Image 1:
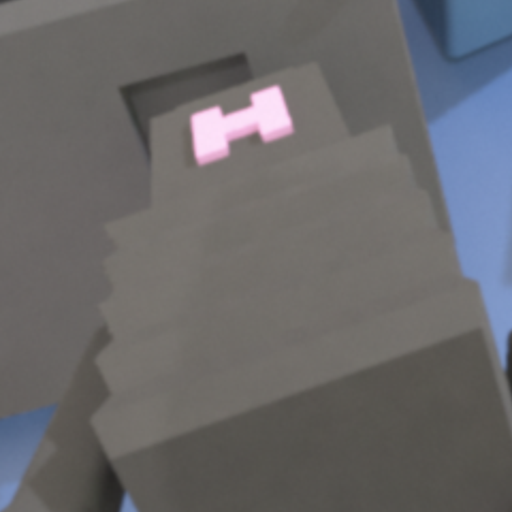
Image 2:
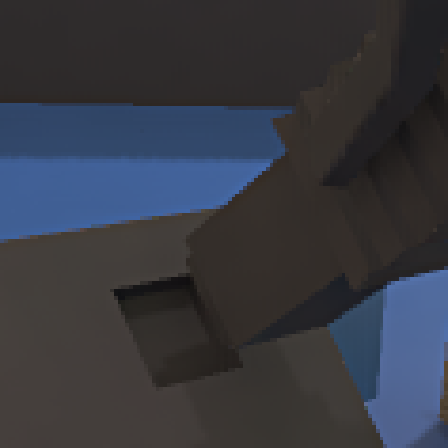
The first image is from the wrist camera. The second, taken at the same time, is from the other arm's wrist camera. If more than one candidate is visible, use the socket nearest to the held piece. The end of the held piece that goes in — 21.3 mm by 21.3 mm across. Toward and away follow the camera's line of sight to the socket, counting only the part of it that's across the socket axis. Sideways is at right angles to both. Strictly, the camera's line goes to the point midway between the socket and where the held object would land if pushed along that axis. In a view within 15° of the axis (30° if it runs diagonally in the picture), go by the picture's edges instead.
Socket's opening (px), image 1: (201, 127)
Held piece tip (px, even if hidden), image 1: (253, 137)
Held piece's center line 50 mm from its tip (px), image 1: (293, 300)
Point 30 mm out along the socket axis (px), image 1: (193, 204)
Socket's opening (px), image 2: (179, 328)
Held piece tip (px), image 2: (238, 298)
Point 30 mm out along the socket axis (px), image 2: (247, 263)
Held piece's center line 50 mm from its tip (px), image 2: (390, 183)
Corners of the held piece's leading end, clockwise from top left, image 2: (185, 263), (252, 250), (289, 331), (224, 348)
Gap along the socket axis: 11 mm
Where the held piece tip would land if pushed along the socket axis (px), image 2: (214, 320)
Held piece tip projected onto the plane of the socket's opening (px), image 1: (252, 113)
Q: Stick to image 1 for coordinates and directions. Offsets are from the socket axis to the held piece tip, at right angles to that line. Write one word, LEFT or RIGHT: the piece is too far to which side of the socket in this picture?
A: RIGHT
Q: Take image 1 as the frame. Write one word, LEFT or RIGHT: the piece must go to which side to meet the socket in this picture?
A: LEFT
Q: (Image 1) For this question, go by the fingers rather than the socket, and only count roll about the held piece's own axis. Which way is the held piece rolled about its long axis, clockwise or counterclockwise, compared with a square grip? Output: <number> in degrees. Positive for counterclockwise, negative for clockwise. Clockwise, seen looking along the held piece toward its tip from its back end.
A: 17
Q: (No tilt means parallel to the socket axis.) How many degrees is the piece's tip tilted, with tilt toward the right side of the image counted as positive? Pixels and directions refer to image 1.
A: -5°
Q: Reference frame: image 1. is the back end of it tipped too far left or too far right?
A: right
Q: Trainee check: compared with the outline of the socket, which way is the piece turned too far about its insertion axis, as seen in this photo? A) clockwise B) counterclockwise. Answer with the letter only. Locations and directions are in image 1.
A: B
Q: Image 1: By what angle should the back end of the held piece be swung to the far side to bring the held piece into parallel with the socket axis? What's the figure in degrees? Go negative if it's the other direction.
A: -1
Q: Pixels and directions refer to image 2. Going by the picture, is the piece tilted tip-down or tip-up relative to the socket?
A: tip-up
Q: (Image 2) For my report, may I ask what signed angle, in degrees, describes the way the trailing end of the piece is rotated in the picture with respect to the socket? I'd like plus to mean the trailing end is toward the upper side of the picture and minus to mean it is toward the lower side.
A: -4°
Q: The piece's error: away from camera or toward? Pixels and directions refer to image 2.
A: Away from the camera.
